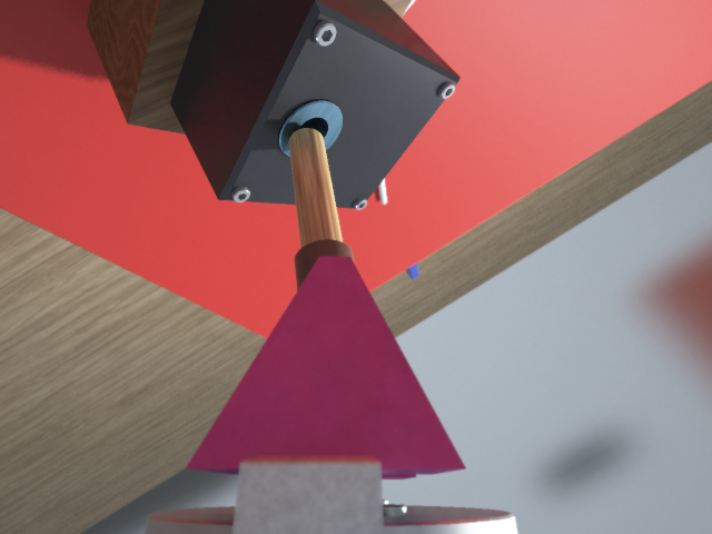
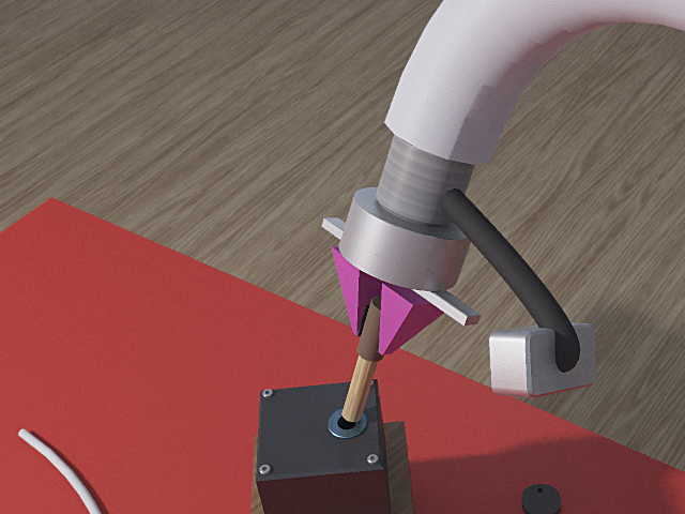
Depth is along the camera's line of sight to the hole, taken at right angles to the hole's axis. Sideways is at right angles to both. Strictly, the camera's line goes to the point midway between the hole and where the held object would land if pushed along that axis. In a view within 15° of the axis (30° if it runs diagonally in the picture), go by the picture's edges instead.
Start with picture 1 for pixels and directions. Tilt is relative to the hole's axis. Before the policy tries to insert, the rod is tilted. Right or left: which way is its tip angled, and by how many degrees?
Right, 16 degrees
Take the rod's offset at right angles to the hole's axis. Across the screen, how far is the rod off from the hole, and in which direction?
3.0 mm to the left
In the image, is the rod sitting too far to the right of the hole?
No
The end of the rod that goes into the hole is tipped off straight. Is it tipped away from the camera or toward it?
away
